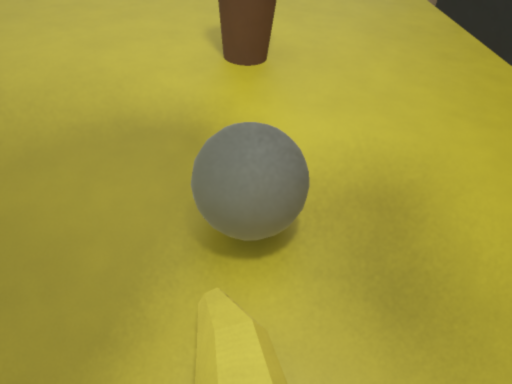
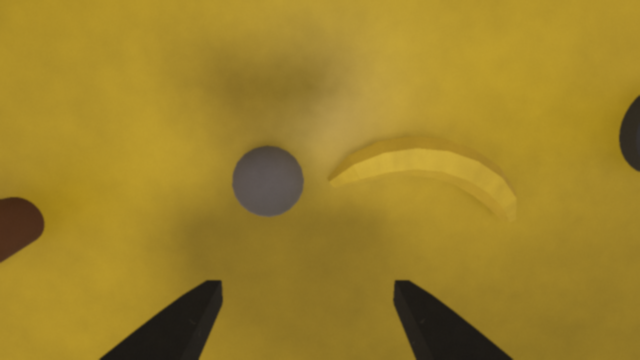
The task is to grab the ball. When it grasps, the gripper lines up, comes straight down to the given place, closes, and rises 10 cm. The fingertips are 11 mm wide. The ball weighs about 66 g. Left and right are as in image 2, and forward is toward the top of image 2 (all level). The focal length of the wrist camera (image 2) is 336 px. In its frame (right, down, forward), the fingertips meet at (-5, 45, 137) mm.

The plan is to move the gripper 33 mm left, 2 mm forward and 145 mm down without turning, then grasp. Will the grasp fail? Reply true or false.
false

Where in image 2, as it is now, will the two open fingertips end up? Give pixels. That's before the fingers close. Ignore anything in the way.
(227, 192) and (312, 193)

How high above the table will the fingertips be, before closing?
37 mm
